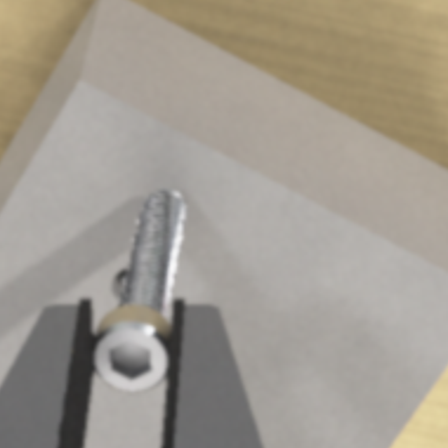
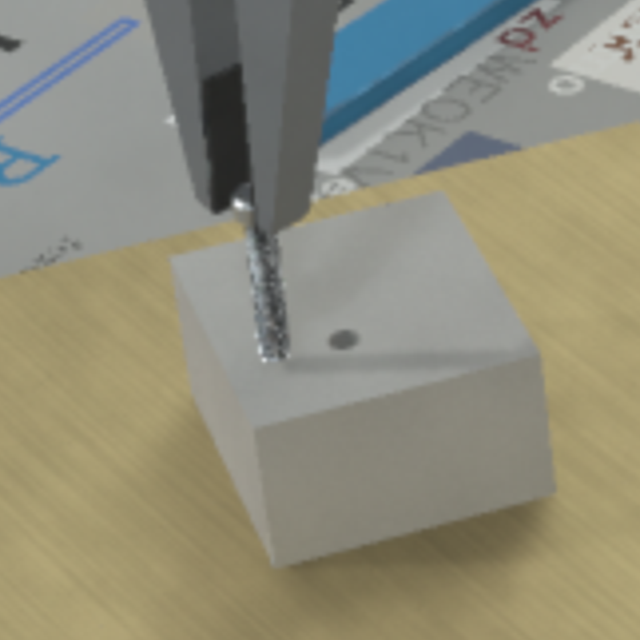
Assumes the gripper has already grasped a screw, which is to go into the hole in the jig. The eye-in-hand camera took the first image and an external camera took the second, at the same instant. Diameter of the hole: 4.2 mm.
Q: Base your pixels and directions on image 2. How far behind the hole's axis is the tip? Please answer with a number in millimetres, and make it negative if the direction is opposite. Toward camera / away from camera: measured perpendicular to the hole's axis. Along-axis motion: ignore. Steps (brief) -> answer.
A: Image 2: tip at (275, 353), hole at (343, 339)
Image 1: tip at (164, 208), hole at (135, 287)
Let g be the gap along the axis, d the offset away from image 2's camera, and s the offset to the right in image 2
s ≈ -8.6 mm
In image 2 it looks -0.6 mm out along the axis: 0.83 g + 0.55 d = -0.6
In image 1 it looks 1.5 mm across the axis (right is positive): 0.85 d - 0.53 s = 1.5
Solving: g = 1.7 mm, d = -3.6 mm
Answer: -3.6
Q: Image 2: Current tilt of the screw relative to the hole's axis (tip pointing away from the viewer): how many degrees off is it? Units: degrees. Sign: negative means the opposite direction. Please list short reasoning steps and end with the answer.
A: If it were straight, the screw would be seen about 56° from end-on
It's seen about 55° from end-on
Its tail end leans 56 - 55 = 1° toward the viewer, so its tip points away from the viewer
Answer: 1
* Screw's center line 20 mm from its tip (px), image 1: (137, 332)
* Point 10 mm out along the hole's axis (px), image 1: (125, 348)
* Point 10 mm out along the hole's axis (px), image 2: (334, 272)
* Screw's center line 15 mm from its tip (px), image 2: (263, 253)
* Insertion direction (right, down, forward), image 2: [0.05, 0.83, 0.55]
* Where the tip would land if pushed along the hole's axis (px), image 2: (277, 365)
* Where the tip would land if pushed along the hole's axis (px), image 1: (166, 198)
